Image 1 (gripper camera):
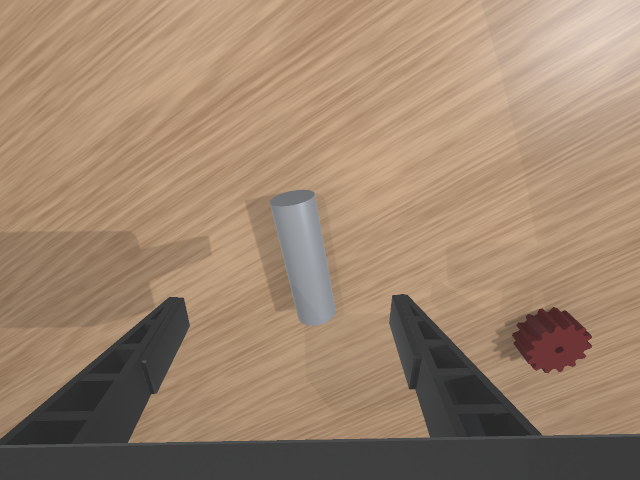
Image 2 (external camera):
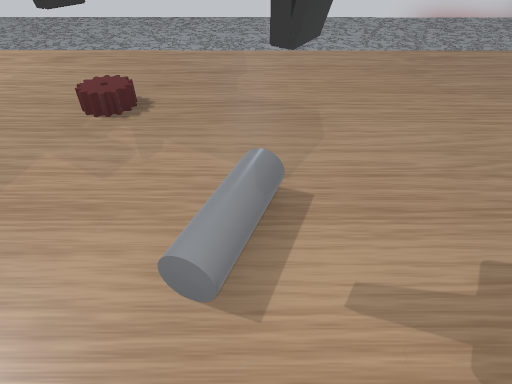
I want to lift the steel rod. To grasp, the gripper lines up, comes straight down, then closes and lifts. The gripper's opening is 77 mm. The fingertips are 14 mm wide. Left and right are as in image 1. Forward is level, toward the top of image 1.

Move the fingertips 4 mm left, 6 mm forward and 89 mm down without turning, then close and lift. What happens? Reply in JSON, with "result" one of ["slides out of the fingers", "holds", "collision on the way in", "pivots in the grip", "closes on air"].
{"result": "slides out of the fingers"}

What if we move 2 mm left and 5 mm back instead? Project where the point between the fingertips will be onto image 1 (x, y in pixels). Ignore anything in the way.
[284, 321]

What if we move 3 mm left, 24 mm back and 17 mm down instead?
[286, 330]
